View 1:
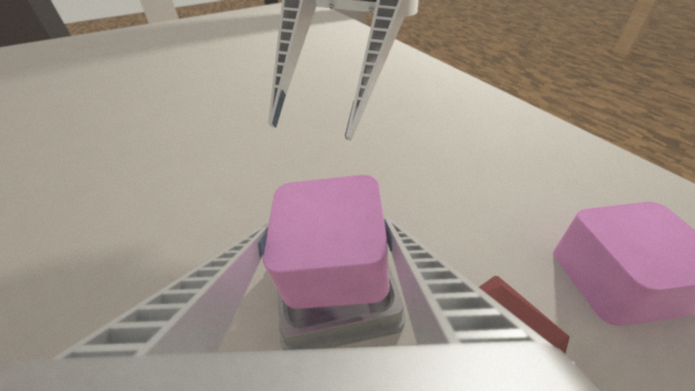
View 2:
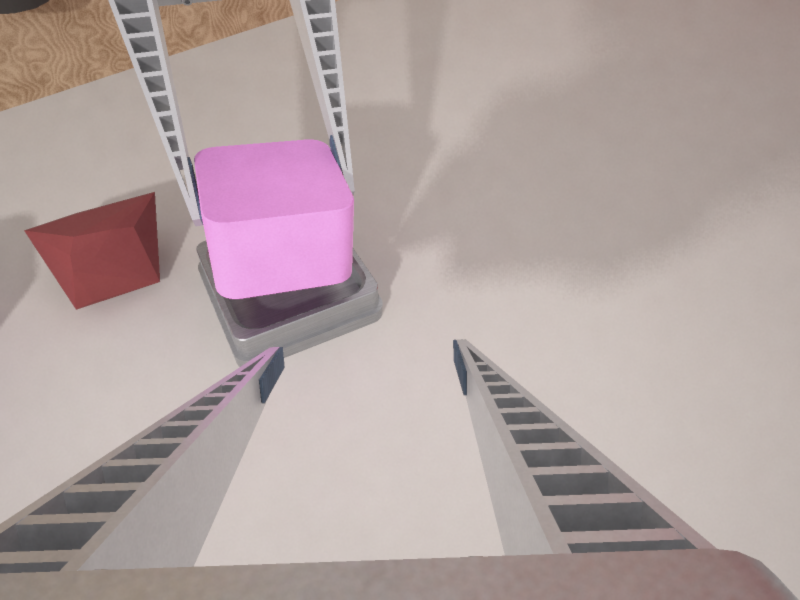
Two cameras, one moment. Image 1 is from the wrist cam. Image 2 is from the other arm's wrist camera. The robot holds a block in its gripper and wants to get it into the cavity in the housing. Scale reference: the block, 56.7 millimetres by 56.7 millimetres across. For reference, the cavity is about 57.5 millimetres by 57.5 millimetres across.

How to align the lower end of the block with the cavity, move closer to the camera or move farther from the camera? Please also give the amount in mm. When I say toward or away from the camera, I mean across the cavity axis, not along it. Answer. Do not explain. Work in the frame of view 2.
farther, 1.2 mm

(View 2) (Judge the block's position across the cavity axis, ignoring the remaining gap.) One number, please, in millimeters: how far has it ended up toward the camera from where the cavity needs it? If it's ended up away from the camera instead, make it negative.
+1.2 mm

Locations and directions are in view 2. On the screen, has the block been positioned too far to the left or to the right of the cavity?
It has been positioned too far to the left.

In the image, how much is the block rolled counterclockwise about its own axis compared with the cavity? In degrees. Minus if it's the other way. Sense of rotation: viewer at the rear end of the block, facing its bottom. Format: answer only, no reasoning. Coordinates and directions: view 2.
-10

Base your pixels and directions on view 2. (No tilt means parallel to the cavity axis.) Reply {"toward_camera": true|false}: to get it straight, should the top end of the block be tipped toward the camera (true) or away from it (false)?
{"toward_camera": true}

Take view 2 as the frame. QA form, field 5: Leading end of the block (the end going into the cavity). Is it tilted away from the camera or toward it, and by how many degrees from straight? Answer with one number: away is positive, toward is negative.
-4°

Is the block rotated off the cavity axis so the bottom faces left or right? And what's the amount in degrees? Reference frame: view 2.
left, 4°
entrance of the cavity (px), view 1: (333, 272)
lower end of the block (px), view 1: (335, 258)
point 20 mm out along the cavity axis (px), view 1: (331, 251)
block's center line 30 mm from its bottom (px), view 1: (327, 226)
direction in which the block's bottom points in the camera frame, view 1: [0.12, 0.68, 0.73]
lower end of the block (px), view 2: (277, 250)
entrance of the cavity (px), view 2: (284, 265)
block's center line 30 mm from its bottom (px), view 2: (272, 191)
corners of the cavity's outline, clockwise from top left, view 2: (205, 246), (318, 211), (368, 285), (243, 331)
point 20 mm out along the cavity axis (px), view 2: (278, 232)
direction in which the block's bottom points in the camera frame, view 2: [-0.08, 0.72, 0.69]
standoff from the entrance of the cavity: 11.3 mm
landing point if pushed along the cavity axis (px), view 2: (281, 268)
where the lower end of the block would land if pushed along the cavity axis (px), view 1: (336, 270)
